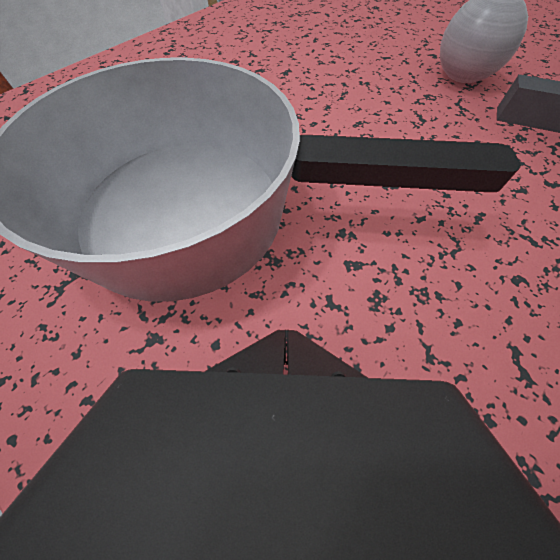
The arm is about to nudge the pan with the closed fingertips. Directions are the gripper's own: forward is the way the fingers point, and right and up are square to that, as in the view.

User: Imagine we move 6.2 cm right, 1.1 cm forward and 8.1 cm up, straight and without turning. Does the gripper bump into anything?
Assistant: No
